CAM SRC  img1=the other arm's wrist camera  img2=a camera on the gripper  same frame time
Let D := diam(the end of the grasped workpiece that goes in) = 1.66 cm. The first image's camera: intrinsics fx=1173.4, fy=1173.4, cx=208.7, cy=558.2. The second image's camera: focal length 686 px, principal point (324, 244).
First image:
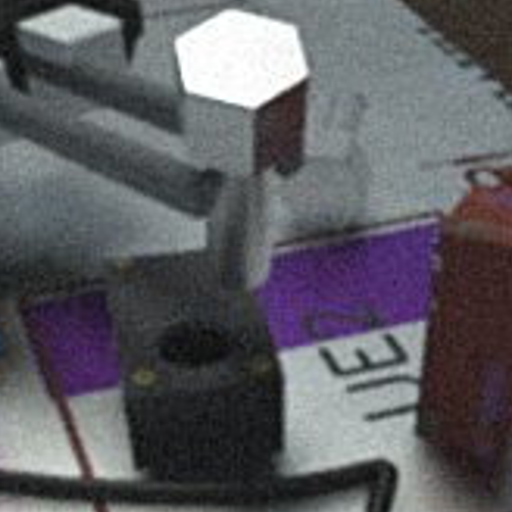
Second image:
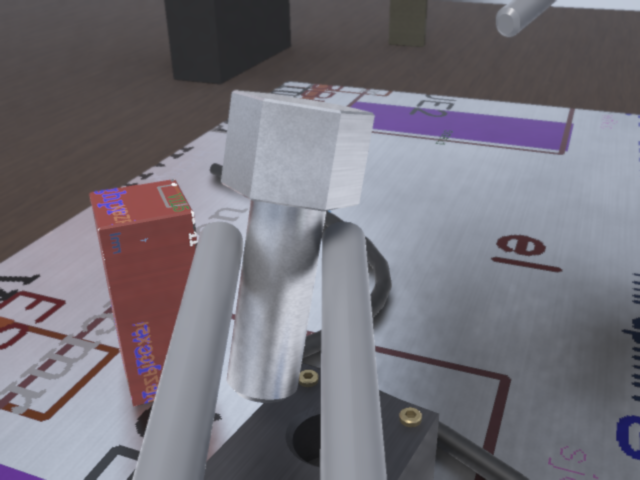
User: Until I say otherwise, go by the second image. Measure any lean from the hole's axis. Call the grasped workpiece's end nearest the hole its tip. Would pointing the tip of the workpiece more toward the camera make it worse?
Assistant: Yes

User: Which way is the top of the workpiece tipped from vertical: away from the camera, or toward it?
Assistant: away

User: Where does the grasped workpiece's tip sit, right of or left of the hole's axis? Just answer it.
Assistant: Left

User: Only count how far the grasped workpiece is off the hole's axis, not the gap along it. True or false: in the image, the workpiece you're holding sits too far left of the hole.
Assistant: True
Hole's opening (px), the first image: (195, 343)
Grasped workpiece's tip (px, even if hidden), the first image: (238, 271)
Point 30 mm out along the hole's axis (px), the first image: (189, 241)
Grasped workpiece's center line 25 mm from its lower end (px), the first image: (239, 201)
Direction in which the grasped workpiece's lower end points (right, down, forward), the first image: [0.01, 0.46, 0.89]
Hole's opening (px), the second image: (329, 434)
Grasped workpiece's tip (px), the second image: (261, 389)
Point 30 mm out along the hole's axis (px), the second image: (328, 334)
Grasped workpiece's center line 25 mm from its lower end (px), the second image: (276, 288)
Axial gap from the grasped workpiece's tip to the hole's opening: 15 mm
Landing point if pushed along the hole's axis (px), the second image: (264, 437)
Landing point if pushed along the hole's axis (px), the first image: (239, 319)

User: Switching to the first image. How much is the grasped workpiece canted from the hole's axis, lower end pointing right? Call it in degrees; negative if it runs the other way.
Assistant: -1

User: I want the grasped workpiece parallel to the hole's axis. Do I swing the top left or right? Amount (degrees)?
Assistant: 1 degree left
